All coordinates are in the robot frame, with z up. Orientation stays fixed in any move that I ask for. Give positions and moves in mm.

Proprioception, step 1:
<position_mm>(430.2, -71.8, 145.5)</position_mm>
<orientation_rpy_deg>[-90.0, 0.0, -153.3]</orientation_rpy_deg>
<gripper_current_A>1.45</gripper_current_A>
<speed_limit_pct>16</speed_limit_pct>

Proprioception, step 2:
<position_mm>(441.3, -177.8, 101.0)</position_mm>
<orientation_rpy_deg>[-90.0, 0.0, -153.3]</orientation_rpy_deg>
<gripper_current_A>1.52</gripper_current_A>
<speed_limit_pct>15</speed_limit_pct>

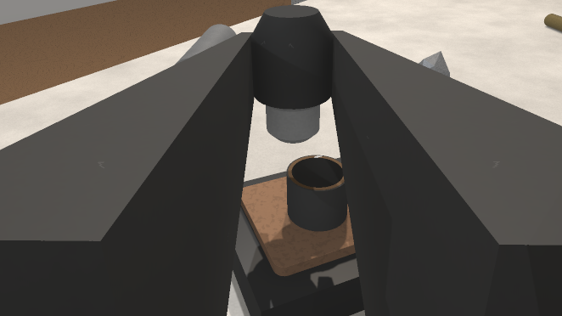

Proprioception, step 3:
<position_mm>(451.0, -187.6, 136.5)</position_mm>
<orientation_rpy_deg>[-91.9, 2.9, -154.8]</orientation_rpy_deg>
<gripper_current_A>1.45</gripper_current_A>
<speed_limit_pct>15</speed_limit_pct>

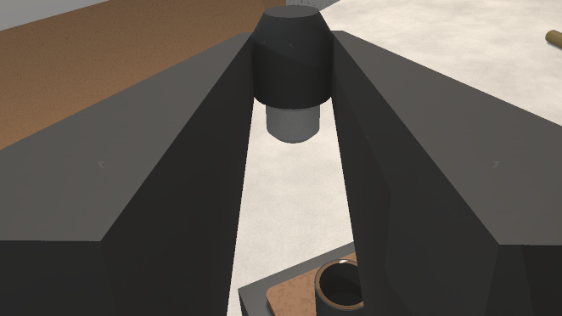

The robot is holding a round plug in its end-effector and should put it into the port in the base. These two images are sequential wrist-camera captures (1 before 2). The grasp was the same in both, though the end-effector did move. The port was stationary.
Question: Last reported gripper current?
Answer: 1.45 A
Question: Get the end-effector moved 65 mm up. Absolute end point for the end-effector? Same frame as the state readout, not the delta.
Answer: (451.0, -187.6, 201.5)
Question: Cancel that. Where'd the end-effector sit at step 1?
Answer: (430.2, -71.8, 145.5)
